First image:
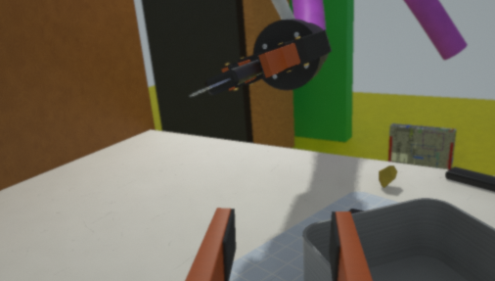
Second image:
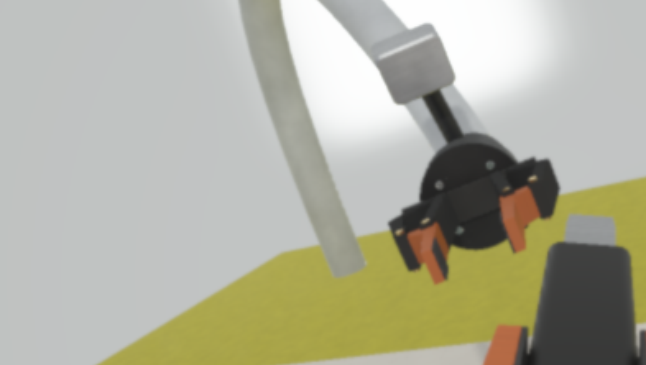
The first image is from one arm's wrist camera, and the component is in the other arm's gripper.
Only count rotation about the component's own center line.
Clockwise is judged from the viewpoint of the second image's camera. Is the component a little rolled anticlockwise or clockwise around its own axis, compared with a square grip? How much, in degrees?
3° clockwise

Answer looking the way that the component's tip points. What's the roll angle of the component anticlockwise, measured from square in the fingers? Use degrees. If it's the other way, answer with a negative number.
-3
